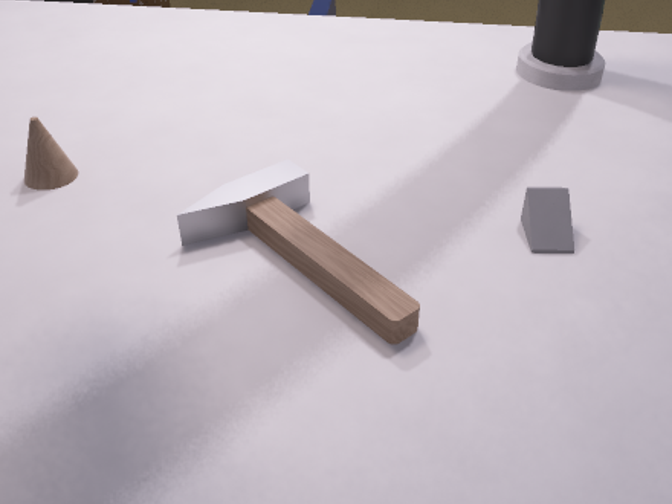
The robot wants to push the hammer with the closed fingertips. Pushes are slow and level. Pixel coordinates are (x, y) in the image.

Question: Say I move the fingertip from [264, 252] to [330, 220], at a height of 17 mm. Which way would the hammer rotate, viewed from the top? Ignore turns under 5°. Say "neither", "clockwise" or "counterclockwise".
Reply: counterclockwise
